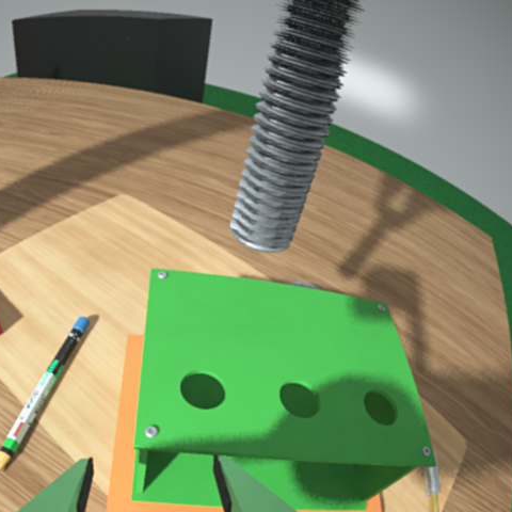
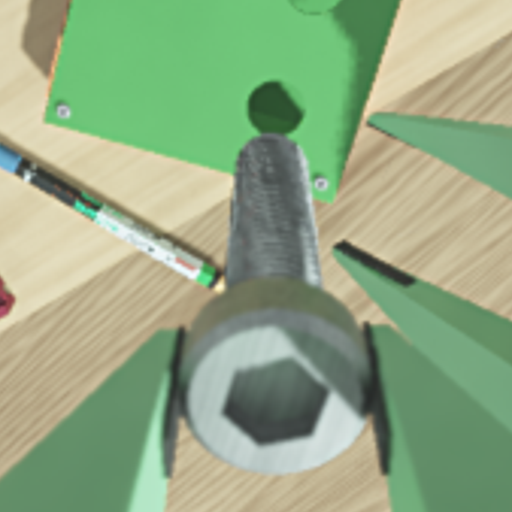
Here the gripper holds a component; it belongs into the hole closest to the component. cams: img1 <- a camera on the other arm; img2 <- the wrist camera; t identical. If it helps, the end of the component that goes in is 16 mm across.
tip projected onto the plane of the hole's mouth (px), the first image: (214,382)
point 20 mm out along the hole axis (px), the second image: (276,128)
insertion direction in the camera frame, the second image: [0.02, -0.37, 0.93]
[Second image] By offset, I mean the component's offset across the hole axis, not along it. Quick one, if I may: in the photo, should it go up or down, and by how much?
Down, 4.7 mm
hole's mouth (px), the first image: (203,388)
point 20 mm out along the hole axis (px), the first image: (213,354)
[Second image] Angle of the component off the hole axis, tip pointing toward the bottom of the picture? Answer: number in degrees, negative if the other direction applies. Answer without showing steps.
0.5
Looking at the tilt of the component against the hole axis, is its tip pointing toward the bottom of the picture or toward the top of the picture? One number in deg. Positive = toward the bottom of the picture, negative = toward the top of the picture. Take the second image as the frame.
0.5
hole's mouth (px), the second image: (275,109)
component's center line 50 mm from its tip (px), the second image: (272,258)
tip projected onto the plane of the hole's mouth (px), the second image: (269,93)
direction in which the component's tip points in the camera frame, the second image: [0.02, -0.36, 0.93]
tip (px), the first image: (260,235)
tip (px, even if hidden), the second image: (270,165)
